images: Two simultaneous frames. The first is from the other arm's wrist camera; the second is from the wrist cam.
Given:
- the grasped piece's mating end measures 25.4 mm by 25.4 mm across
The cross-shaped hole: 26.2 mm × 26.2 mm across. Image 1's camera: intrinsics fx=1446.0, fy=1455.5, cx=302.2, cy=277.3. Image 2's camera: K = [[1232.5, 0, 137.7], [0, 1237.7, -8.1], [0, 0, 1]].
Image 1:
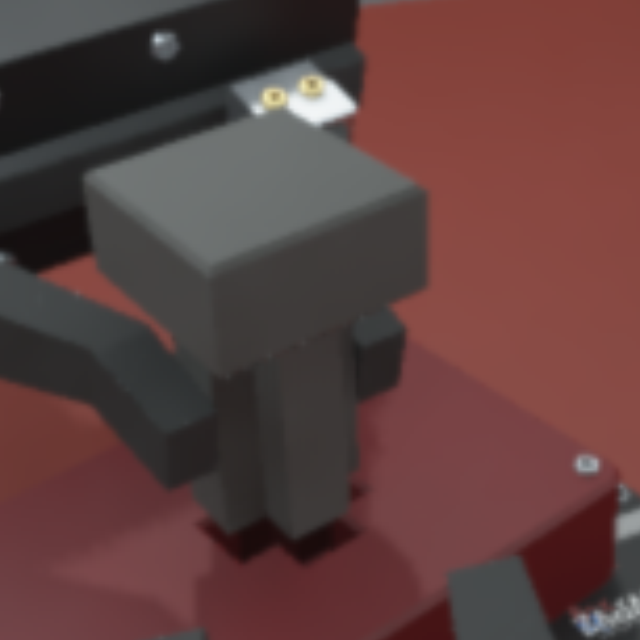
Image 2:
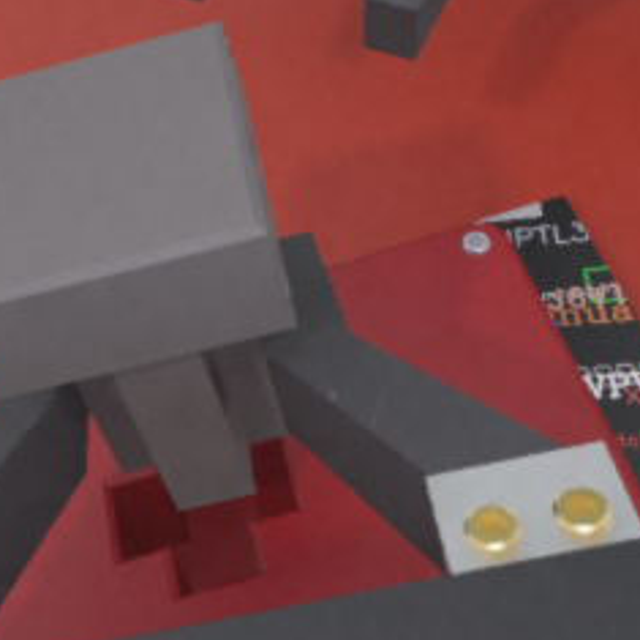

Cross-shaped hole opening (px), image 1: (284, 506)
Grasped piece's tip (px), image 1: (277, 489)
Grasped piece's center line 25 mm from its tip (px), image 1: (266, 362)
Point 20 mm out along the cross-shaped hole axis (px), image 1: (276, 411)
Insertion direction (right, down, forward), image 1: [0.06, 0.85, 0.53]
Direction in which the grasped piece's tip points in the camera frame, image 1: [0.06, 0.85, 0.53]
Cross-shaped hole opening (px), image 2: (200, 493)
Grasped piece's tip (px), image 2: (207, 423)
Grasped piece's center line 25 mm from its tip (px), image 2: (162, 317)
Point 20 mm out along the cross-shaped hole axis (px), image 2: (164, 416)
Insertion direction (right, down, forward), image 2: [0.27, 0.76, 0.59]
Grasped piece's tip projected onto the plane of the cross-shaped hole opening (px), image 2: (221, 457)
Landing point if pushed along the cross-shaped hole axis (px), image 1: (280, 531)
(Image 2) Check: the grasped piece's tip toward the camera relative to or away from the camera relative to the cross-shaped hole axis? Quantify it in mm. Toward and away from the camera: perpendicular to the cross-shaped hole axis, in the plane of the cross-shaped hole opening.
3.7 mm away
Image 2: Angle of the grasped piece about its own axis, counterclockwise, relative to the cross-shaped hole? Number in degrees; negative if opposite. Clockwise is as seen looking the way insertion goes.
-4
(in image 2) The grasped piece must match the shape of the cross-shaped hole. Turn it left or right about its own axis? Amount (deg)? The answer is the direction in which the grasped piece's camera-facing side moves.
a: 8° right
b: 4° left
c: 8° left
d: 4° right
d
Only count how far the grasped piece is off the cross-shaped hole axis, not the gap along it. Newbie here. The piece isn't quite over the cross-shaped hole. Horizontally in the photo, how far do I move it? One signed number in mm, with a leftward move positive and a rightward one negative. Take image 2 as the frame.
+4.9 mm
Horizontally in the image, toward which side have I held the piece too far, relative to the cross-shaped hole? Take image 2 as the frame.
The right.
